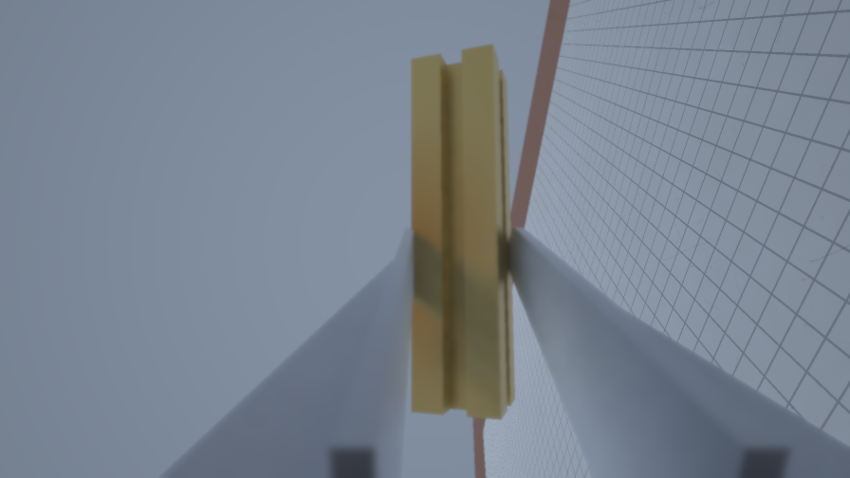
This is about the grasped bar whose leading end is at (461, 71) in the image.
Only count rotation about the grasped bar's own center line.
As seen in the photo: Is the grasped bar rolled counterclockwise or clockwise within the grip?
Counterclockwise
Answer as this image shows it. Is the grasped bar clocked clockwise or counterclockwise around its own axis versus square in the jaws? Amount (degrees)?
19.0° counterclockwise
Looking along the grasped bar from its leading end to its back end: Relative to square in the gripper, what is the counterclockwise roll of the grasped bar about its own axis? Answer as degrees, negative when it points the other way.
-19.0
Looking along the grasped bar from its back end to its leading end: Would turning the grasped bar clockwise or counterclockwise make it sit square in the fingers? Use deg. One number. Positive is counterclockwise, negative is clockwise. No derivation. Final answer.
-19.0
